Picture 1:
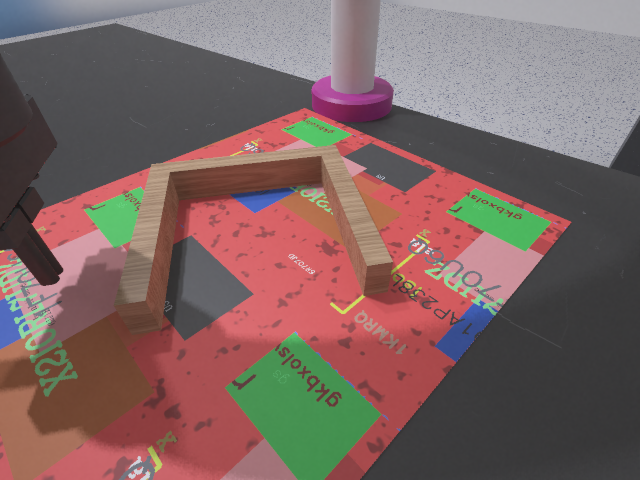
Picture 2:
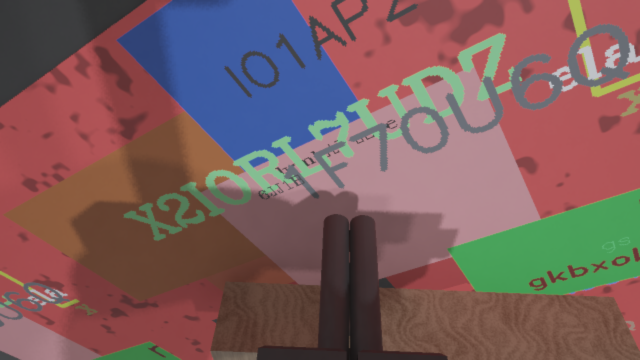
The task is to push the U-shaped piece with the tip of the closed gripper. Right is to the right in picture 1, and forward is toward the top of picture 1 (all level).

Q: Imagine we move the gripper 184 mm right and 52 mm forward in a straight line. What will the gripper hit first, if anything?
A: The U-shaped piece
